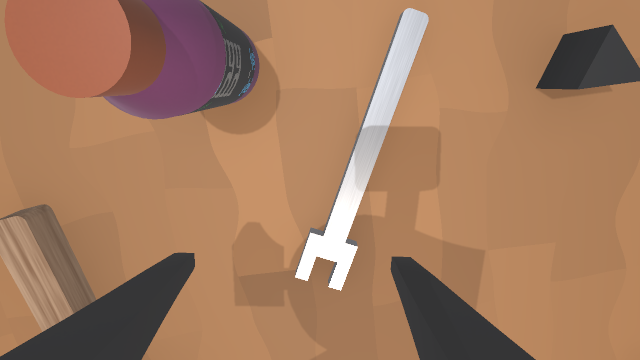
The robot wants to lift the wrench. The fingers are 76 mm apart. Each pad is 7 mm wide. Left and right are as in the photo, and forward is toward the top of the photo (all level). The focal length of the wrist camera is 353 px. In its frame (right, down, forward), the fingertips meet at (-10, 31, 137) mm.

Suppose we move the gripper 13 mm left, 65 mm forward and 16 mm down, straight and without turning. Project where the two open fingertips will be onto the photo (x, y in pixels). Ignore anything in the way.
(160, 84) and (358, 88)

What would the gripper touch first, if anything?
The bottle

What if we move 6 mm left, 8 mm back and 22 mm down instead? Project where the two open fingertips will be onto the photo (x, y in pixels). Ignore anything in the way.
(198, 252) and (366, 255)
